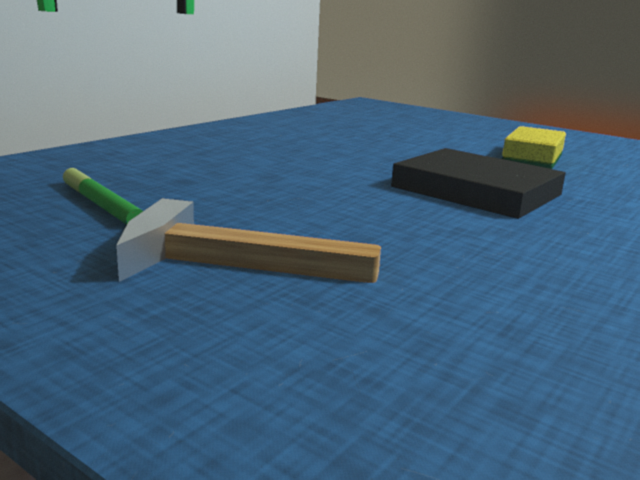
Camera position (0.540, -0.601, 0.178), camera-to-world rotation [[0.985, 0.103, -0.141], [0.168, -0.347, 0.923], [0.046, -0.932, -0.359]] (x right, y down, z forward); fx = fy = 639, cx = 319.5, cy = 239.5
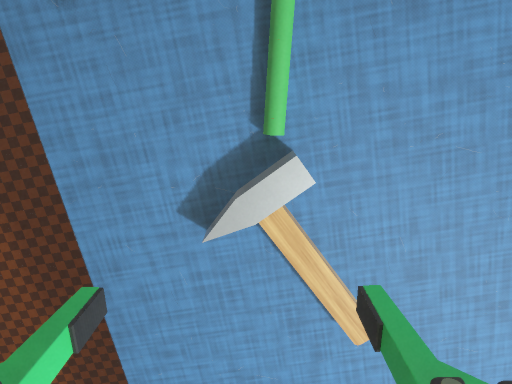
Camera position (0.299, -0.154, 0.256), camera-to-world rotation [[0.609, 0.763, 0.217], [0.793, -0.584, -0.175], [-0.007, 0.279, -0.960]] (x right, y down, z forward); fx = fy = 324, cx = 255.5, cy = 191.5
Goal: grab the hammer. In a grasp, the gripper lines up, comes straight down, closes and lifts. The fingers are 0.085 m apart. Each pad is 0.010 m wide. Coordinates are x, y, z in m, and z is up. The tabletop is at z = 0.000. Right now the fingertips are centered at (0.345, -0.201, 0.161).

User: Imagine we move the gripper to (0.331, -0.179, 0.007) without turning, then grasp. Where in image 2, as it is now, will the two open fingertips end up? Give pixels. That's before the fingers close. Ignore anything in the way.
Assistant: (203, 153) and (312, 152)

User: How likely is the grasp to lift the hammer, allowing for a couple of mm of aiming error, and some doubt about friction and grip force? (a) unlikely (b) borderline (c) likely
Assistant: a

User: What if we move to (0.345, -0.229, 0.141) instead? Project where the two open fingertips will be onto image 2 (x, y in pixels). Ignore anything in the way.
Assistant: (79, 306) and (284, 305)

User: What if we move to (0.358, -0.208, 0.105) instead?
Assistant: (161, 259) and (326, 257)

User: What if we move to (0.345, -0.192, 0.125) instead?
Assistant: (157, 240) and (350, 238)

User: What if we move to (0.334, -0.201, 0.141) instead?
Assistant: (107, 249) and (325, 247)

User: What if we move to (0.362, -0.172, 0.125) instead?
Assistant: (215, 244) and (409, 242)

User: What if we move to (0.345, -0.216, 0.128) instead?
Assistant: (115, 272) and (306, 271)
